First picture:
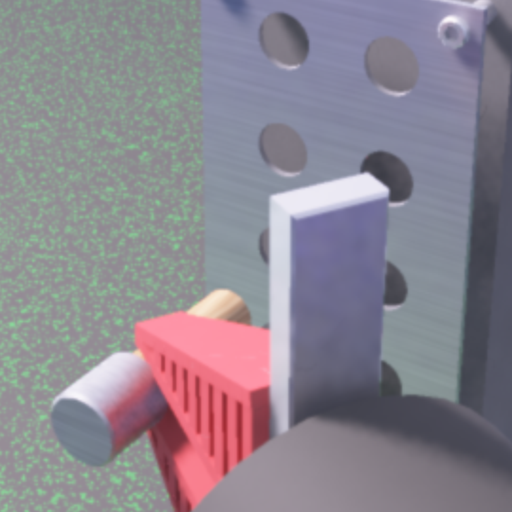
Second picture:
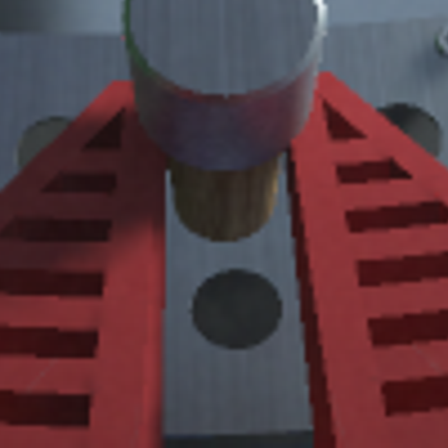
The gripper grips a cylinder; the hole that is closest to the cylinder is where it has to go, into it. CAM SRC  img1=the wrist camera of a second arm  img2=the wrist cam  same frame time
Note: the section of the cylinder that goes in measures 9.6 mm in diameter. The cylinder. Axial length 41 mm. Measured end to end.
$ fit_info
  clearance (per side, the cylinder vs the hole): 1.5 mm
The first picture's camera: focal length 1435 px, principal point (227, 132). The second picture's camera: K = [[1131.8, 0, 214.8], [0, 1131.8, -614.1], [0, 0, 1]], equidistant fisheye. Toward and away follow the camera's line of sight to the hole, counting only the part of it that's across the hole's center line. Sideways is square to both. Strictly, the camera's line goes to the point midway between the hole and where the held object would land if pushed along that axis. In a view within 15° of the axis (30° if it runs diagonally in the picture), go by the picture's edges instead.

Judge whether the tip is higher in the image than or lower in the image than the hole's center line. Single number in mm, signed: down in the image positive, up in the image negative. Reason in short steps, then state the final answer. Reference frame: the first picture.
Tip at (229, 314), hole at (386, 178)
Gap along the axis ≈ 60.0 mm
Pushed straight in, it lands at (389, 184)
Its miss has a component of 6.3 px down in the image
Scale that way ≈ 4.81 px/mm
Offset = 6.3 / 4.81 = 1.3 mm
Final answer: 1.3

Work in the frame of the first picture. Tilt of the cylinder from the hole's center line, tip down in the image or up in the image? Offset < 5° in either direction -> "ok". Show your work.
Tip at (229, 314)
30 mm back along its center line: (125, 396)
If it were straight, that would be at (125, 397)
The difference has a component of 1.4 px up in the image
At about 6.2 px/mm, that's 1.4 / 6.2 = 0.2 mm
Its back end leans asin(0.2 / 30) = 0° that way
Final answer: ok

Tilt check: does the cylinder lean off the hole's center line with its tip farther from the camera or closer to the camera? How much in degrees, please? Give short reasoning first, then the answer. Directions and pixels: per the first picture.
If it were straight, the cylinder would be seen about 46° from end-on
It's seen about 45° from end-on
Its back end leans 46 - 45 = 1° closer to the camera, so its tip points farther from the camera
Final answer: Farther, 1°

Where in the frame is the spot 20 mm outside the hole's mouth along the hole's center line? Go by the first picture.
(338, 217)

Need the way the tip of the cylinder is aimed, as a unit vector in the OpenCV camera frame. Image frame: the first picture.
[0.56, -0.35, 0.75]

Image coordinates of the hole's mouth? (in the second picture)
(236, 309)

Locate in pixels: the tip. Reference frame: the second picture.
(224, 197)

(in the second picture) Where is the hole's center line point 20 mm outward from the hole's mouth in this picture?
(236, 279)

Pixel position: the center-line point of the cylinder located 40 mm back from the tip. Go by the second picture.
(223, 21)

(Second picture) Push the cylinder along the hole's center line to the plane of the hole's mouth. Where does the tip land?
(229, 314)

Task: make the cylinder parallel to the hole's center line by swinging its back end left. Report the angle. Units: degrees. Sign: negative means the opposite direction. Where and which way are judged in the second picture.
1
